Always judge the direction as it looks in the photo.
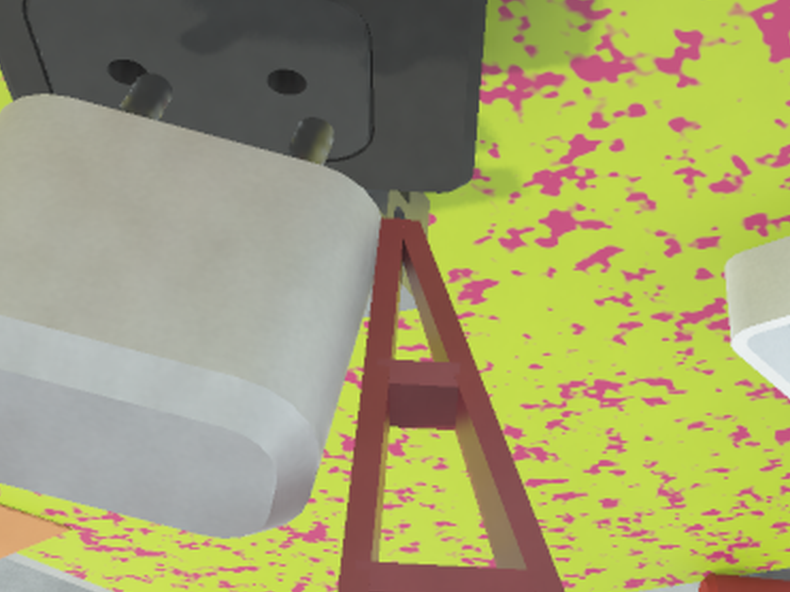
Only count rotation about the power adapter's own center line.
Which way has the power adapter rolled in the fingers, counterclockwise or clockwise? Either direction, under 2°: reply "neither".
Clockwise
